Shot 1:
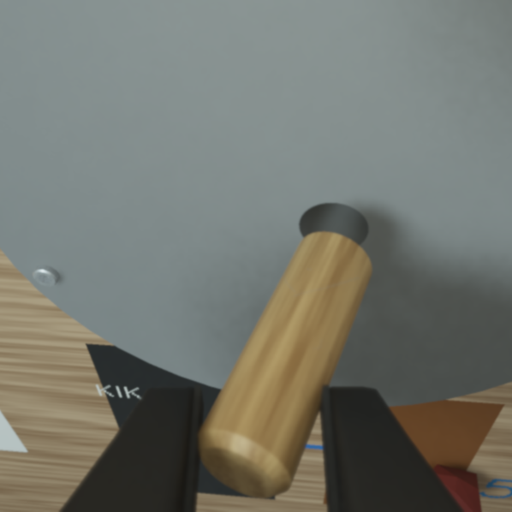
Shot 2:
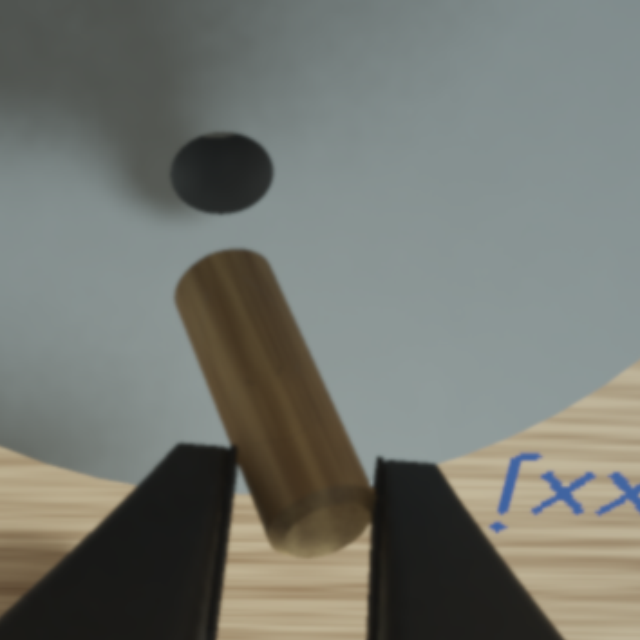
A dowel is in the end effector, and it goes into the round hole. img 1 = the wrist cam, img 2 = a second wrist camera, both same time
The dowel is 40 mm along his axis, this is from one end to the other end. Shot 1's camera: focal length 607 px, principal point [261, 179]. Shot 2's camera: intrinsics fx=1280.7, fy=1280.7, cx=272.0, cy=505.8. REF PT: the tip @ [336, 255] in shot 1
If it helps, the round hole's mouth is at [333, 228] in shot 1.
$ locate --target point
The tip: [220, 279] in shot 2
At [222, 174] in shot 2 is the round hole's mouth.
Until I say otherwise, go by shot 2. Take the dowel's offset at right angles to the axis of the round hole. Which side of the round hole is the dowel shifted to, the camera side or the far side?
The far side, 6.3 mm.
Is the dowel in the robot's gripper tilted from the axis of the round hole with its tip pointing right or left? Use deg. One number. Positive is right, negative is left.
-14
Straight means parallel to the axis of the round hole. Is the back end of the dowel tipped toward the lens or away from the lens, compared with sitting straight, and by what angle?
Away from the lens, 3°
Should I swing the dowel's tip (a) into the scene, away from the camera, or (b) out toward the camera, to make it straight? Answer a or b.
a
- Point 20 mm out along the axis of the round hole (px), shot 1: [325, 312]
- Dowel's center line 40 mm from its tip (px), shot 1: [238, 471]
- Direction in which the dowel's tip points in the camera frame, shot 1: [0.39, -0.58, 0.71]
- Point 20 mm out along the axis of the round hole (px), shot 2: [230, 282]
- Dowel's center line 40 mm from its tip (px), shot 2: [327, 530]
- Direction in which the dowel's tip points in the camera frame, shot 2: [-0.32, -0.79, 0.52]
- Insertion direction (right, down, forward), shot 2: [-0.07, -0.80, 0.59]
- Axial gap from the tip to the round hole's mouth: 12.7 mm
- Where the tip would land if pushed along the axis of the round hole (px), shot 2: [215, 212]
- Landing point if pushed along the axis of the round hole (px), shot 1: [340, 204]
